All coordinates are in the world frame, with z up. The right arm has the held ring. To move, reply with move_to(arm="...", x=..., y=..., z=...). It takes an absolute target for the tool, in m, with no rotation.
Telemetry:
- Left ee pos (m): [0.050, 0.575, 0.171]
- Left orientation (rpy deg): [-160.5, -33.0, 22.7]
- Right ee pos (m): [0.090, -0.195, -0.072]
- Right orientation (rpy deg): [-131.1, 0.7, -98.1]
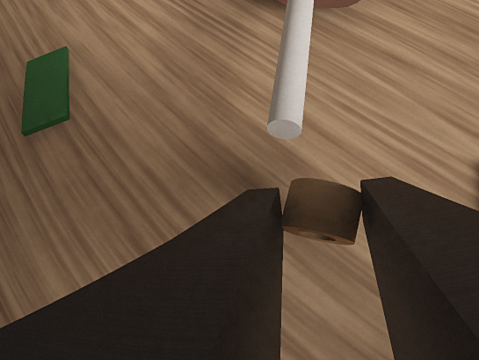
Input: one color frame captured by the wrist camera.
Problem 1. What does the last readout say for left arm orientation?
[-160.5, -33.0, 22.7]

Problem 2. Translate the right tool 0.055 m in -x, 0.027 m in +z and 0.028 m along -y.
move_to(arm="right", x=0.035, y=-0.223, z=-0.045)
